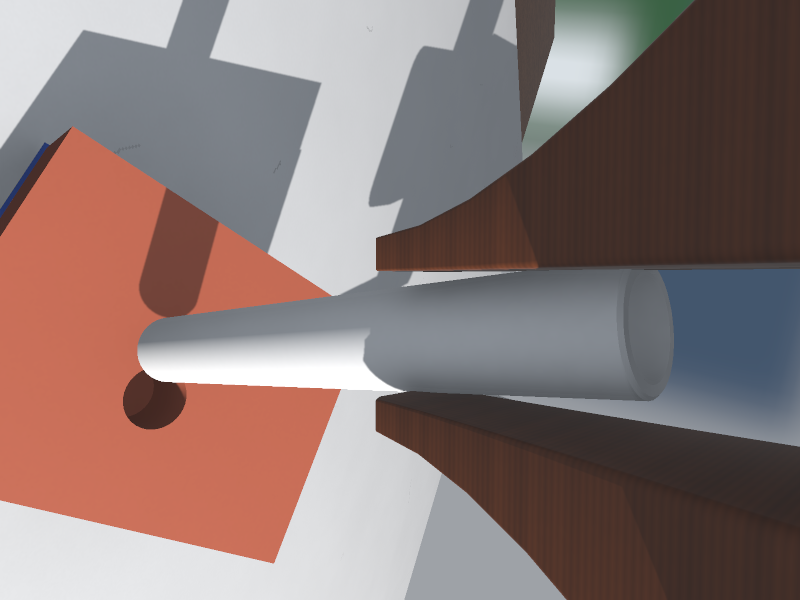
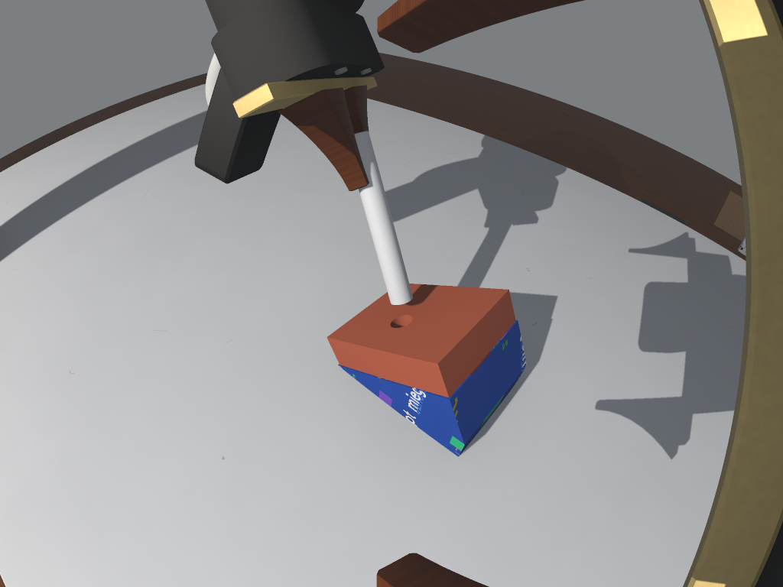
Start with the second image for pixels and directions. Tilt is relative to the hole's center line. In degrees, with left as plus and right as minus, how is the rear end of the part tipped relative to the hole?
-4°
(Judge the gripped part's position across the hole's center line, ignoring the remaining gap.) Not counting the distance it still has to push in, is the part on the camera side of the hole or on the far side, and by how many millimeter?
On the far side, 8.4 mm.
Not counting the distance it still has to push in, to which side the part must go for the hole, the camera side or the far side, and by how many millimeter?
To the camera side, 8.4 mm.
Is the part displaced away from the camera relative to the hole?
Yes
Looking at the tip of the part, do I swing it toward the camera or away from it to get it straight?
Away
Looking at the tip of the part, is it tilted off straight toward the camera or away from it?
Toward
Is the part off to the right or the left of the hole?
It's off to the right.
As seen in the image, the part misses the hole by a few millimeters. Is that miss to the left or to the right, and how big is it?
To the right, 3.4 mm
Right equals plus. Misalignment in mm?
3.4 mm
